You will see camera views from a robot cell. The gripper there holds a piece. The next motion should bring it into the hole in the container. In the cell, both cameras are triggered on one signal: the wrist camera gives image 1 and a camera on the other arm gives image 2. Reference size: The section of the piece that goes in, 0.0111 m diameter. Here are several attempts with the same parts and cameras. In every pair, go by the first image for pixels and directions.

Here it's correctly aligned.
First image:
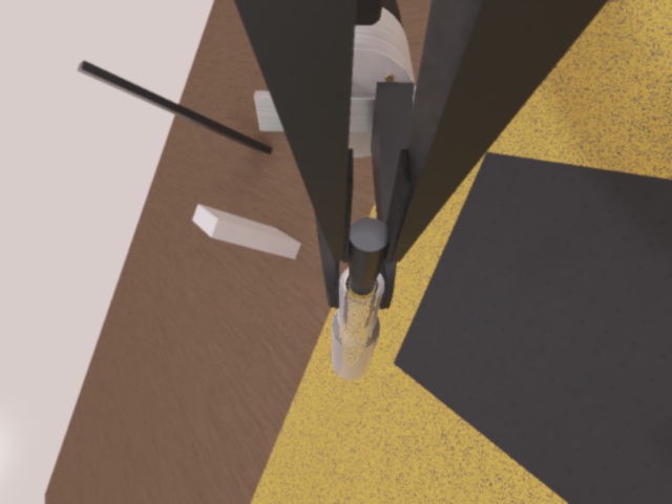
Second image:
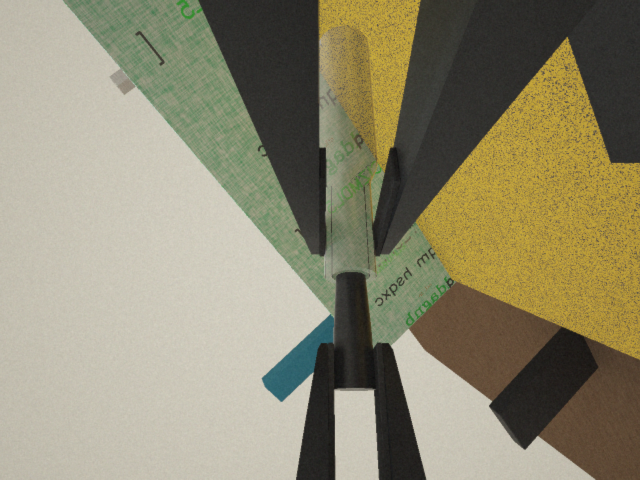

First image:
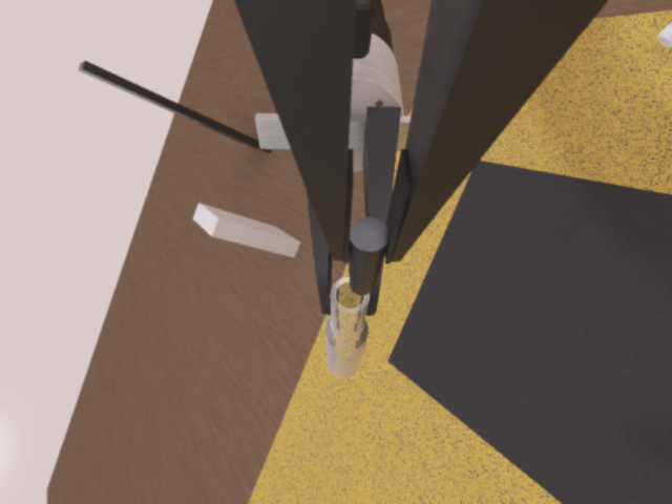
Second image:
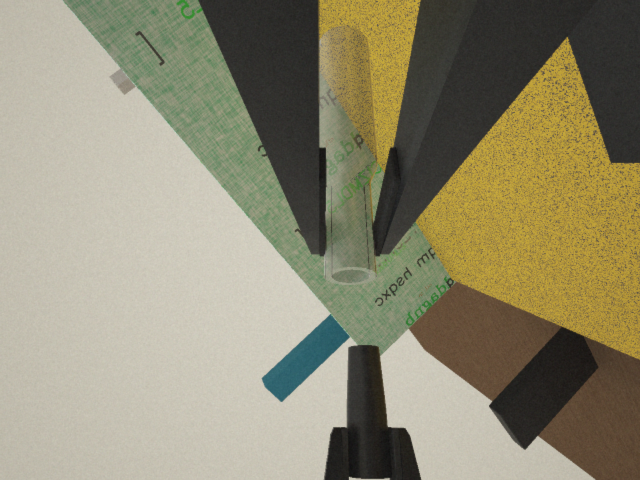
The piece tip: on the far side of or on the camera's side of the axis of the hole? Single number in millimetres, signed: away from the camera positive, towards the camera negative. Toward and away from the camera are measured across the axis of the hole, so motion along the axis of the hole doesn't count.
-4.5
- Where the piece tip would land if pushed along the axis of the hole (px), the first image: (358, 305)

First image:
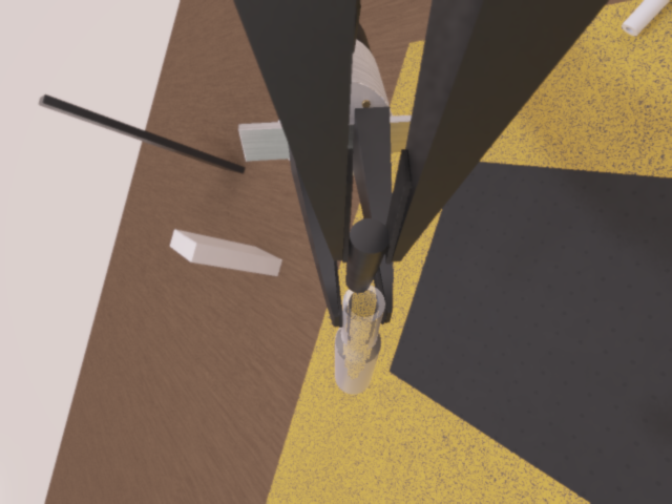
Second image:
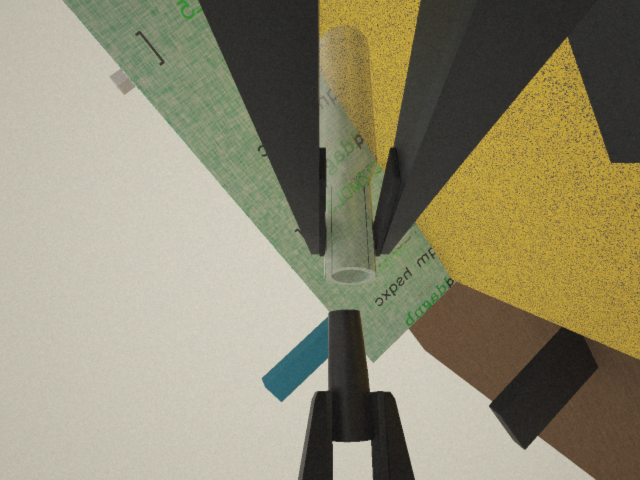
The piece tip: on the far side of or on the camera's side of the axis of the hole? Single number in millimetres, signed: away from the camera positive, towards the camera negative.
+2.4
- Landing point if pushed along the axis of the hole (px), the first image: (356, 296)

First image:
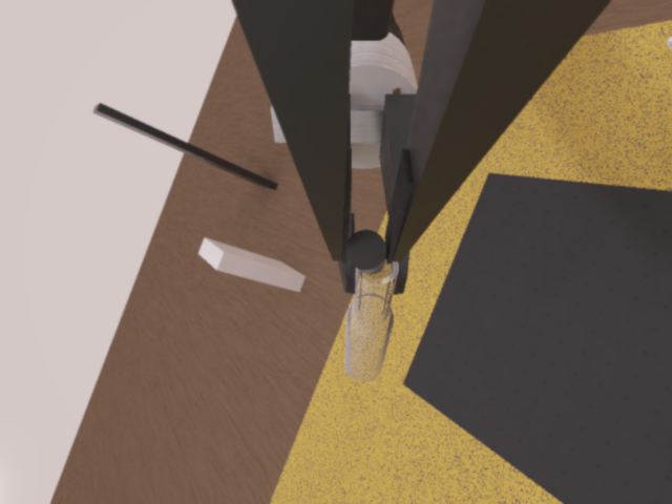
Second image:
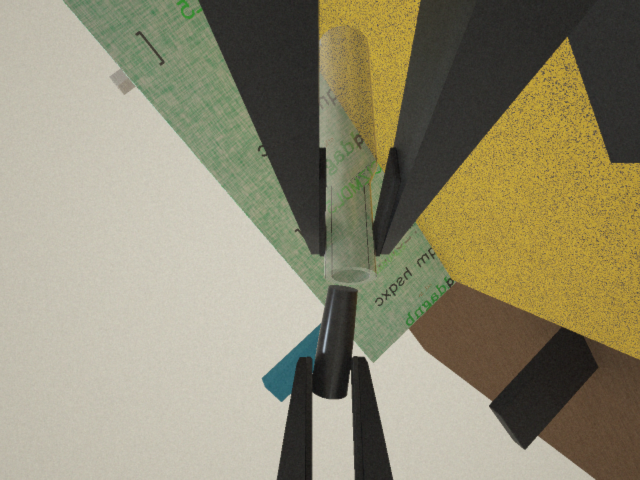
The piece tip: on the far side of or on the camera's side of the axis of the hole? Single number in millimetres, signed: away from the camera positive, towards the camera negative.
-1.2
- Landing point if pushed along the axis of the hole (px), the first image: (371, 267)

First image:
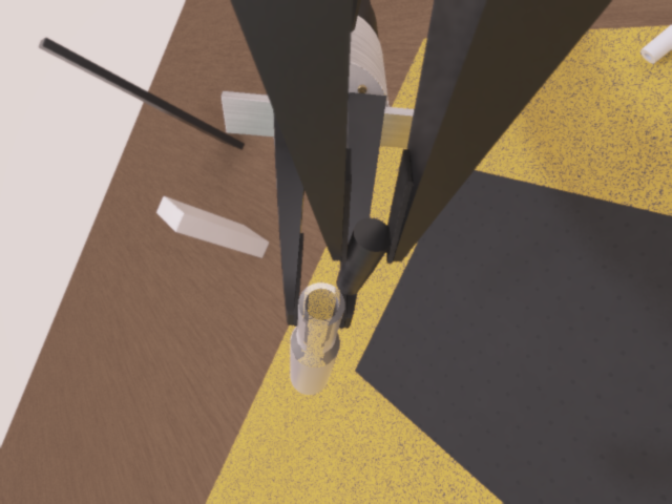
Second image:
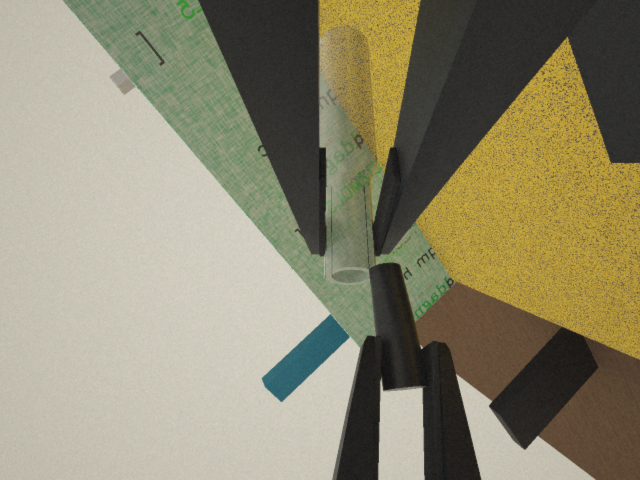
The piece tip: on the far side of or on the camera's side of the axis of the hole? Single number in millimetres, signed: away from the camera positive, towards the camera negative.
+10.0
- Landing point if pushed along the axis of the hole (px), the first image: (348, 283)

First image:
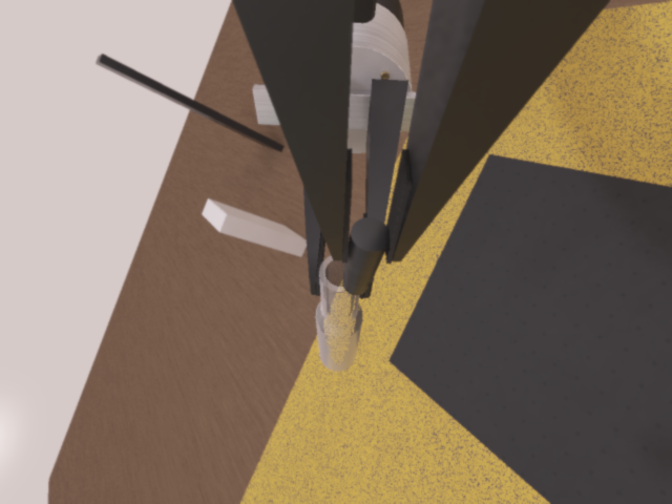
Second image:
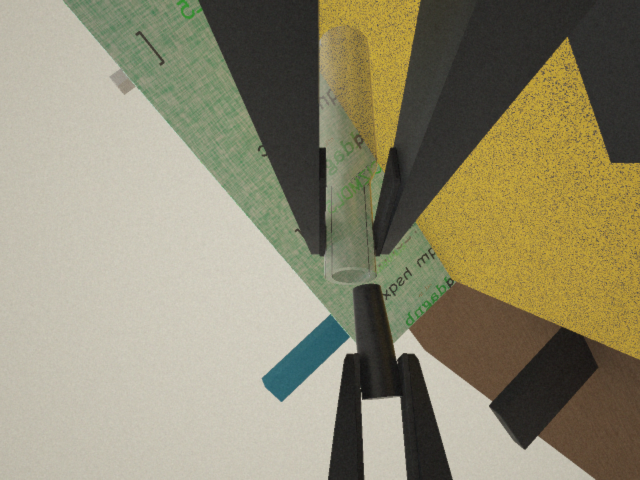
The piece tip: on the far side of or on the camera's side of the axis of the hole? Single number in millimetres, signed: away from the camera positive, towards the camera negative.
-5.3
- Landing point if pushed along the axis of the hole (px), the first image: (355, 286)
